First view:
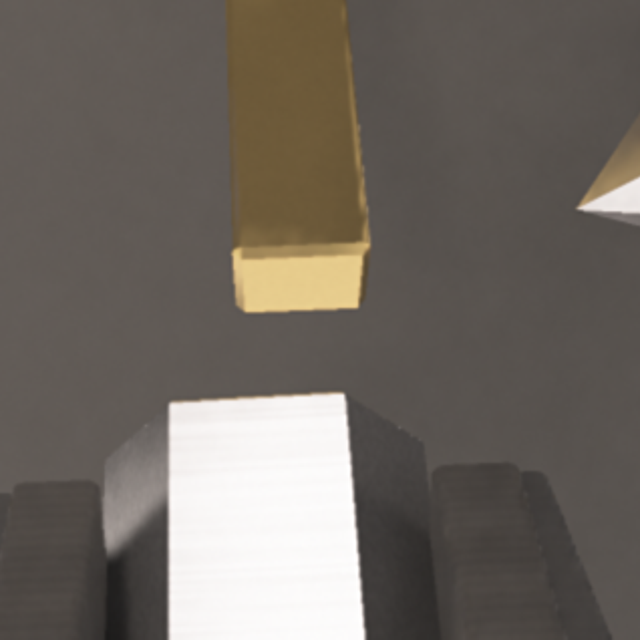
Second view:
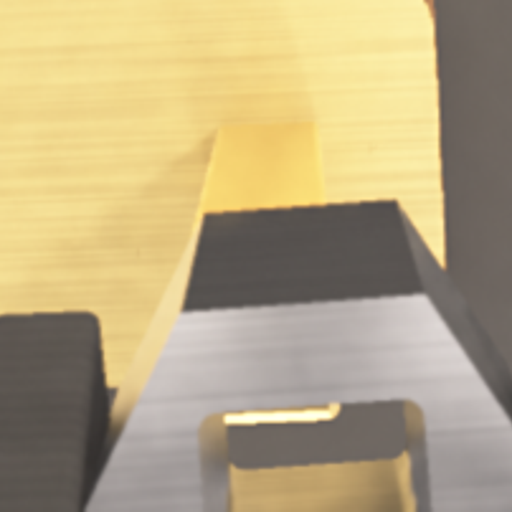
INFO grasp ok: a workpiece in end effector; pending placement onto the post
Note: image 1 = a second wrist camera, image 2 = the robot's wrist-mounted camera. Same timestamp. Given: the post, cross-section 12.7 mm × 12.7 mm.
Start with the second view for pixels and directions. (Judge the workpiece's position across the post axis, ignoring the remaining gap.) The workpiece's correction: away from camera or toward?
Away from the camera.
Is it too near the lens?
Yes
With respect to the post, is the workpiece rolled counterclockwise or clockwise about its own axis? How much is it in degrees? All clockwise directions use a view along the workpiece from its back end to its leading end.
counterclockwise, 2°
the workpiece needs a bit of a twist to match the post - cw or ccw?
cw
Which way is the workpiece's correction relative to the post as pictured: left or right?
Left
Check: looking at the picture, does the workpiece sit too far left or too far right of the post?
Too far right
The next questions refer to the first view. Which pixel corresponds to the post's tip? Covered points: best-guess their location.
(301, 284)
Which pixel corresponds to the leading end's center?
(263, 447)
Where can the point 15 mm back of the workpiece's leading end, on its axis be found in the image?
(271, 626)
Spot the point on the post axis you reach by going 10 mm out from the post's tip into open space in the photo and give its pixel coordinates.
(308, 385)
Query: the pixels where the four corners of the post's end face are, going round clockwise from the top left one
(241, 260), (362, 255), (357, 307), (245, 312)
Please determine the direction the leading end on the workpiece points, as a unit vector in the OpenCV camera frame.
[-0.04, -0.80, 0.60]
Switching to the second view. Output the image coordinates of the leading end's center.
(312, 374)
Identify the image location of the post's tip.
(259, 345)
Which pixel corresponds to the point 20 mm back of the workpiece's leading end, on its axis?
(316, 476)
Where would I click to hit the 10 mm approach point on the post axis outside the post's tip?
(257, 384)
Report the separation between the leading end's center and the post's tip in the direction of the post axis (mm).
14.8 mm
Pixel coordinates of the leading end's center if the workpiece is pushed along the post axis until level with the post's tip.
(309, 317)
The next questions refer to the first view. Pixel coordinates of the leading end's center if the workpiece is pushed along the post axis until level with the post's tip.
(257, 296)
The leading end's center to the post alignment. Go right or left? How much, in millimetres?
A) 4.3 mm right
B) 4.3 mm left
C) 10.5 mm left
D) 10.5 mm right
A
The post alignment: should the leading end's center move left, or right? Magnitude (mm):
right, 4.3 mm
